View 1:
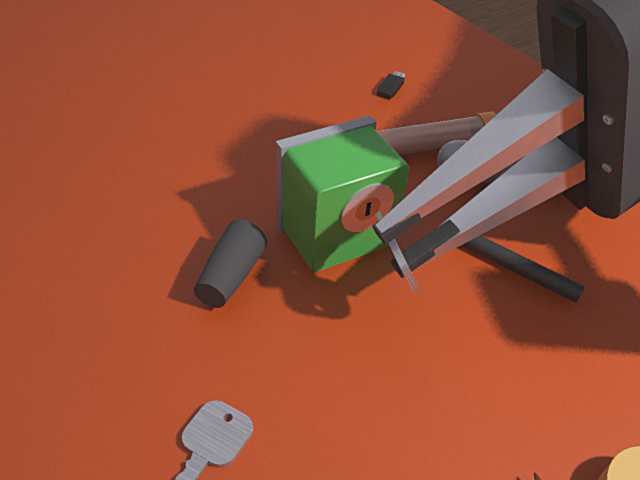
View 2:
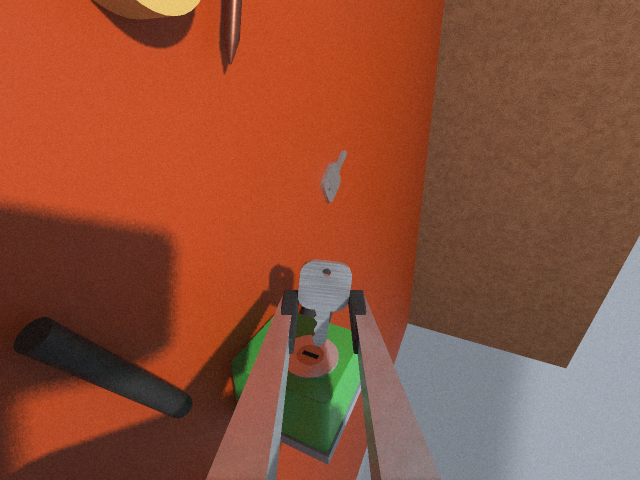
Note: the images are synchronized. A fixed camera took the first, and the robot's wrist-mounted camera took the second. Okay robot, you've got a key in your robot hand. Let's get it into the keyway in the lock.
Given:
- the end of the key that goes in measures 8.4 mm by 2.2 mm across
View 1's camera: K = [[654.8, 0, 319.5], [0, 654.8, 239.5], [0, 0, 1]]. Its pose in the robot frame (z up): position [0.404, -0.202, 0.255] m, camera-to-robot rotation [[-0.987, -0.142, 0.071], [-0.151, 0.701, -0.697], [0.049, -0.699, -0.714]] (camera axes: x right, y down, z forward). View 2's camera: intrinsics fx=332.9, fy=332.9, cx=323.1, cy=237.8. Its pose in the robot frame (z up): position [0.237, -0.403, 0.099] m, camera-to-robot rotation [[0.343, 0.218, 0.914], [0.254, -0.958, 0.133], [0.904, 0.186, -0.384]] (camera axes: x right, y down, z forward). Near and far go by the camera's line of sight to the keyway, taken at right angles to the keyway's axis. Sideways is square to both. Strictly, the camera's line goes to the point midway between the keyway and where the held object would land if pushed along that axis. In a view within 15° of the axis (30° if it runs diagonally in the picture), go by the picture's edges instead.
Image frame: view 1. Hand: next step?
Swing the key's tail end 10° right and 8° farther from the camera, pivoting on its tip. Roll it 25° clockwise, as seen from its tail end. Move the key 2 mm left and 3 mm farther from the camera. Then guide it straight in.
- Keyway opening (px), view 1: (368, 209)
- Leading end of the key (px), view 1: (378, 213)
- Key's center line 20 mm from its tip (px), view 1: (392, 242)
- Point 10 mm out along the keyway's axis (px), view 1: (378, 221)
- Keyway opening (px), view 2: (310, 354)
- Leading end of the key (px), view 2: (317, 345)
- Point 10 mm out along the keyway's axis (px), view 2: (310, 339)
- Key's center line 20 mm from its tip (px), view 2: (321, 309)
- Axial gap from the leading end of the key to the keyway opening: 8 mm
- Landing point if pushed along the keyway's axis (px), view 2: (317, 357)
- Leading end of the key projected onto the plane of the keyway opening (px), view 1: (369, 202)
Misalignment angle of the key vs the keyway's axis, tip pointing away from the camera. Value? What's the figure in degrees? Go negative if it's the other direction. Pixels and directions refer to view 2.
-11
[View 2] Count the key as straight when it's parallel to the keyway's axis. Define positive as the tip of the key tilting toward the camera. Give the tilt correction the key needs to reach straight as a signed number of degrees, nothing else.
-11
